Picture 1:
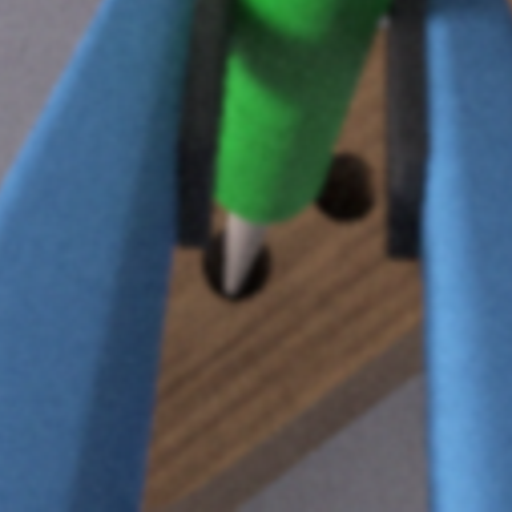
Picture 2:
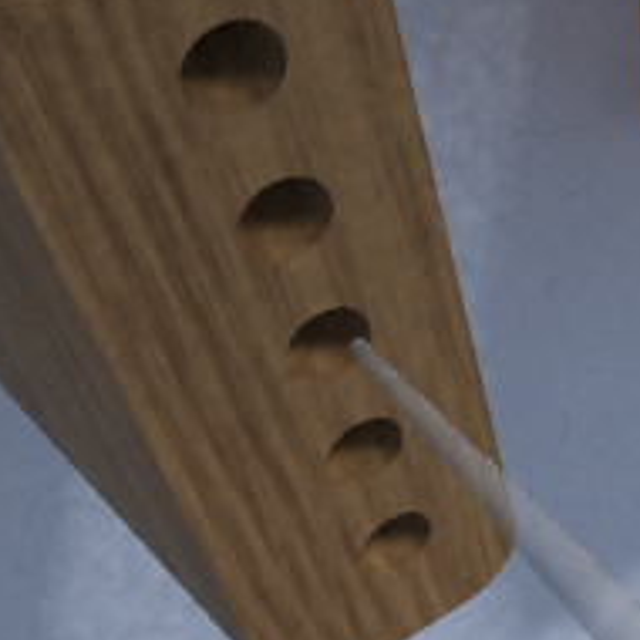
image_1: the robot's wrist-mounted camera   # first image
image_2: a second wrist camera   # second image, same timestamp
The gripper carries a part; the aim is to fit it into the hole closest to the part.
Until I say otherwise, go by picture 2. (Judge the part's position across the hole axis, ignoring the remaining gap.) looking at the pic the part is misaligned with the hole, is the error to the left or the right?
to the left

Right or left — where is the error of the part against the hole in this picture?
Left

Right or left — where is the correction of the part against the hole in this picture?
Right

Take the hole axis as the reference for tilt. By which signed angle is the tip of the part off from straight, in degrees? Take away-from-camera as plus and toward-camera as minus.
-6°

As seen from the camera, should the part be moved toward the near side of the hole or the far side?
far

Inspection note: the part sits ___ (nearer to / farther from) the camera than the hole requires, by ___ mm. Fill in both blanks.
Nearer to, 3.9 mm

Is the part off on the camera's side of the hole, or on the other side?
the camera's side
